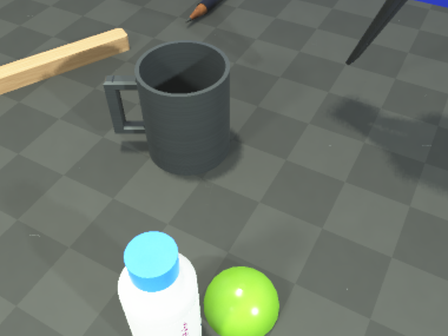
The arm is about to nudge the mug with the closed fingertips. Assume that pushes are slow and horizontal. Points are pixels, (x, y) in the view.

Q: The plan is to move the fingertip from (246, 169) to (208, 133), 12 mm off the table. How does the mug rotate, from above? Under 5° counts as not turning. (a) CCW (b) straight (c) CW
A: a
